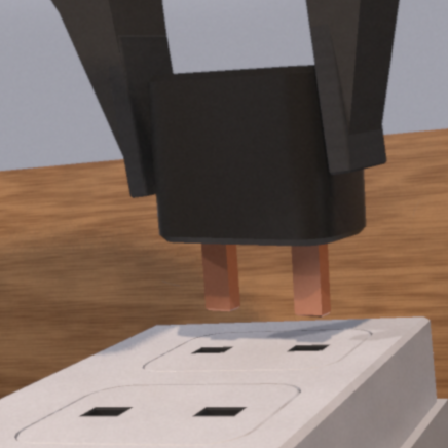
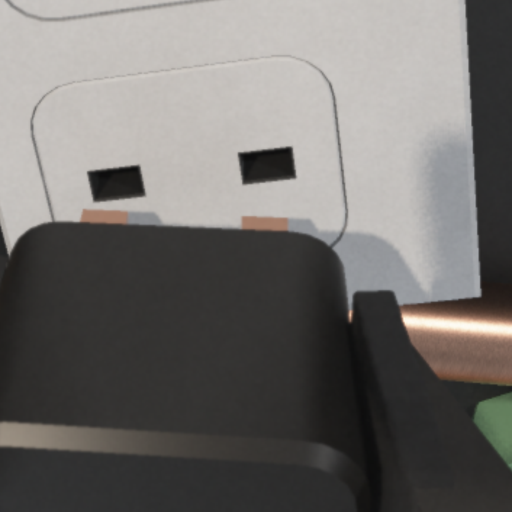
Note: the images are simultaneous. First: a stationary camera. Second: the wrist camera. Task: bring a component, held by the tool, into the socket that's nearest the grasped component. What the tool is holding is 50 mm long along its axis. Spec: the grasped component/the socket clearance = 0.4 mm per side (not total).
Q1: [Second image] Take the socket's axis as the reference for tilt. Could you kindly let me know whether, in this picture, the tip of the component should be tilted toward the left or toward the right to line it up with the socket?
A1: The tip should be tilted toward the left.

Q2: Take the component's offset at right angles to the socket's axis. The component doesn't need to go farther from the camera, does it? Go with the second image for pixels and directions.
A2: No, it doesn't.

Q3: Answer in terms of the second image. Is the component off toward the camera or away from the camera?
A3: away from the camera

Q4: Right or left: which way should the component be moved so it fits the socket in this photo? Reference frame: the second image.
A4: right

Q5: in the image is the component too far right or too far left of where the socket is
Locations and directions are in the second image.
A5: too far left

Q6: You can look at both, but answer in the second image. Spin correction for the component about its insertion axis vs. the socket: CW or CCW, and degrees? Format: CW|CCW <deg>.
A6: CCW 9

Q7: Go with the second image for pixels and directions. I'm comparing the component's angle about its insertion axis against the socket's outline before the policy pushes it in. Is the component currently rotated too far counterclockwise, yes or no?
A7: No.
